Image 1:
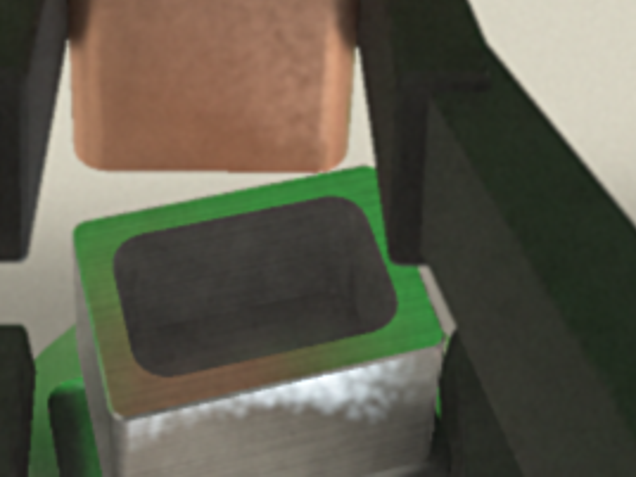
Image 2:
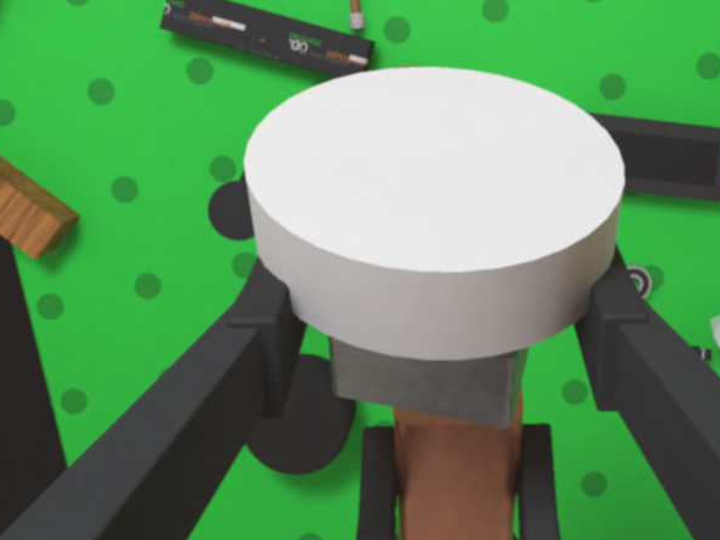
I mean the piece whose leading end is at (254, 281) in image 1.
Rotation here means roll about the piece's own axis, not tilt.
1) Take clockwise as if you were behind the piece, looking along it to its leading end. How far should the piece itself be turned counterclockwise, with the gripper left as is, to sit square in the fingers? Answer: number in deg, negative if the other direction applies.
14

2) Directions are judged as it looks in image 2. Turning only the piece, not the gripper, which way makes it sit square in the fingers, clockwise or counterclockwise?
Counterclockwise
